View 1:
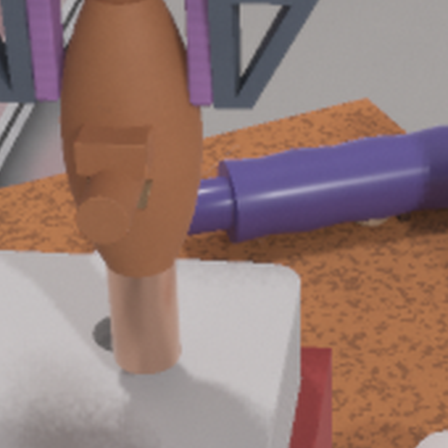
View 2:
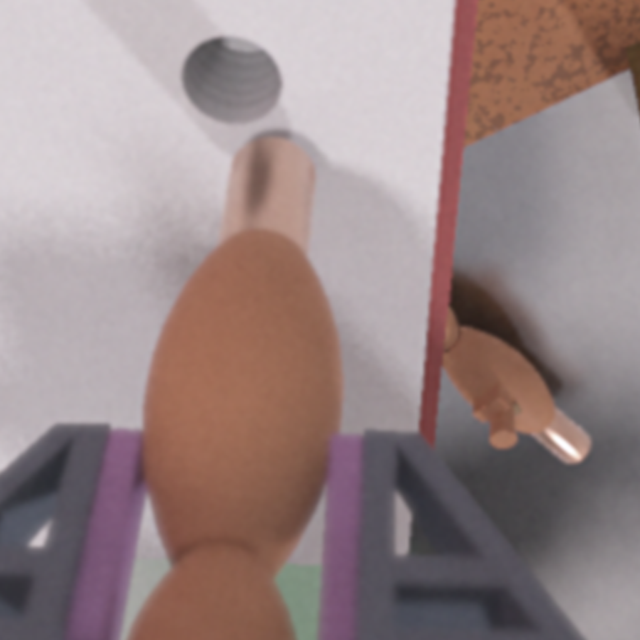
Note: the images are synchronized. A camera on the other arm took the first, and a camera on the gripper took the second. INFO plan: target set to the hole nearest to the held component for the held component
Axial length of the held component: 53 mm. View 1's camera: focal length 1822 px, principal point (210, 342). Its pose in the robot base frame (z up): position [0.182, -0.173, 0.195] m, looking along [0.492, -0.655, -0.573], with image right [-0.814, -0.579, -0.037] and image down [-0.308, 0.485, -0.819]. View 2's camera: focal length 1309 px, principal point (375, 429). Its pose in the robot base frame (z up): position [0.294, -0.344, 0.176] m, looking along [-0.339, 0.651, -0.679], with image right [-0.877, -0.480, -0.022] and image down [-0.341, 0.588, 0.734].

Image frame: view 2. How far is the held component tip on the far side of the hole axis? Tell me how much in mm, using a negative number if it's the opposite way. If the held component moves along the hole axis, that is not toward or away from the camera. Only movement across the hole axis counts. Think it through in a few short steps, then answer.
View 2: tip at (273, 171), hole at (232, 81)
View 1: tip at (147, 355), hole at (130, 331)
Let g be the gap along the axis, d the offset away from view 2's camera, and s the offset to the right in view 2
s ≈ 4.1 mm
In view 2 it looks 6.0 mm out along the axis: 0.55 g + 0.84 d - 0.03 s = 6.0
In view 1 it looks -2.4 mm out along the axis: 0.82 g - 0.52 d - 0.21 s = -2.4
Solving: g = 1.9 mm, d = 6.0 mm
Answer: 6.0
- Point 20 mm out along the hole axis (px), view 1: (117, 158)
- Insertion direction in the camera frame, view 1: [0.04, 0.82, 0.57]
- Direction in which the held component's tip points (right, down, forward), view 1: [0.04, 0.82, 0.57]
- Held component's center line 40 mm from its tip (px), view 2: (220, 593)
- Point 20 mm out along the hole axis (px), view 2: (202, 252)
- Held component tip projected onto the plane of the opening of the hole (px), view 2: (275, 156)
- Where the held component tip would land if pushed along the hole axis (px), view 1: (148, 371)
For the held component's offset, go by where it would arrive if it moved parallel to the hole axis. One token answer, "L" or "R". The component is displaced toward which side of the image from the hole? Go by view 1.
R
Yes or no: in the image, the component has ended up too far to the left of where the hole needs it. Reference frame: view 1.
No
